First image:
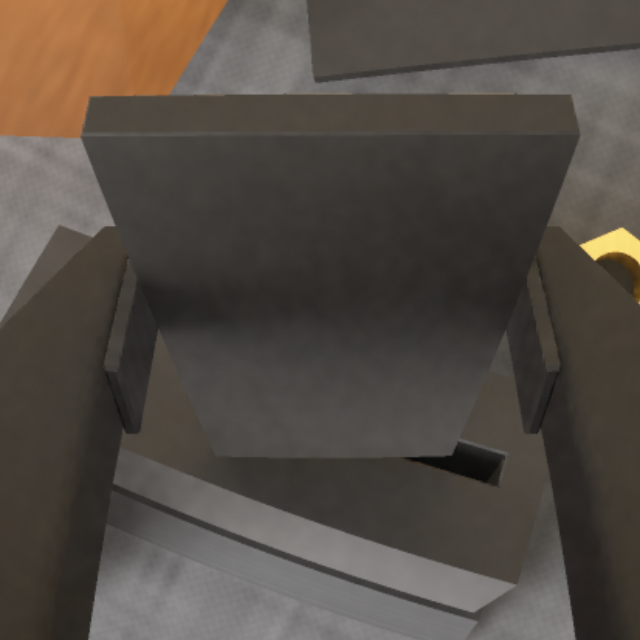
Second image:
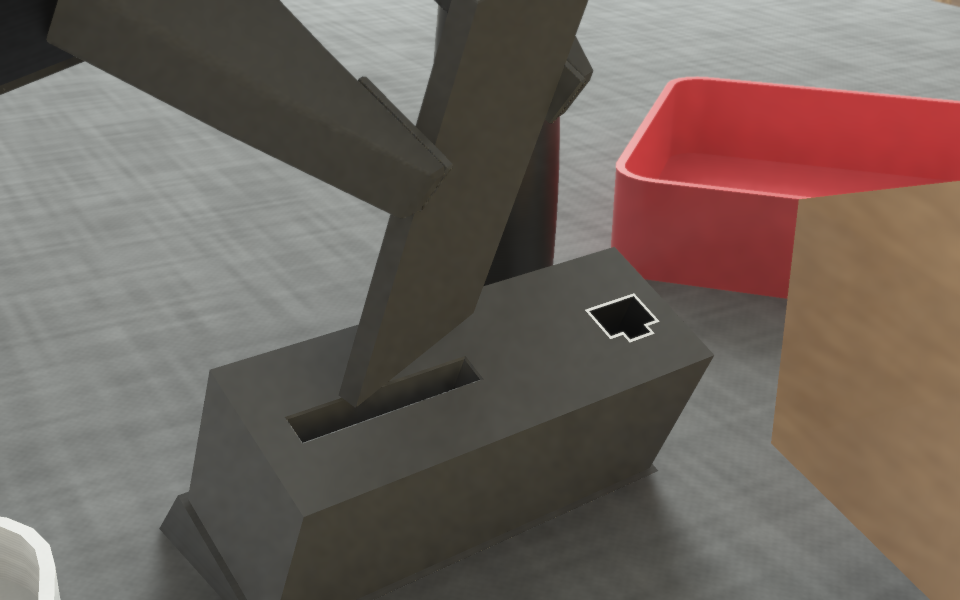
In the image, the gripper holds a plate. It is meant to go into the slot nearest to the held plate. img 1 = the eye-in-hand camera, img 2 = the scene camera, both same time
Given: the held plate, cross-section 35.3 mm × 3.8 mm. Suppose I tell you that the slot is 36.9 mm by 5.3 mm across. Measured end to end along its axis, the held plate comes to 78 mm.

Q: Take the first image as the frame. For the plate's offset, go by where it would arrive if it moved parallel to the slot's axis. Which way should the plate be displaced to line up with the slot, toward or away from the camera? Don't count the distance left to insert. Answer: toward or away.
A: away
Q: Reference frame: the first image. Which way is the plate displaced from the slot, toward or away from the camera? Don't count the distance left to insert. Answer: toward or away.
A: toward
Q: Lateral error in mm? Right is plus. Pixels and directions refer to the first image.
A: -8 mm
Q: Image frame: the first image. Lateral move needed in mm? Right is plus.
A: 8 mm
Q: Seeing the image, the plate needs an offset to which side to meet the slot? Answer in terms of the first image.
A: The right
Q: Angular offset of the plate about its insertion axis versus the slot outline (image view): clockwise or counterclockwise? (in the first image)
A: counterclockwise
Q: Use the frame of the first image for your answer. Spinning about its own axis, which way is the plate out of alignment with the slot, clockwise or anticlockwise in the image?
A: It's out anticlockwise.
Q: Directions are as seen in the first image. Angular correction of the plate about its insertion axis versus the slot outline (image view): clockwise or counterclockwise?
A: clockwise
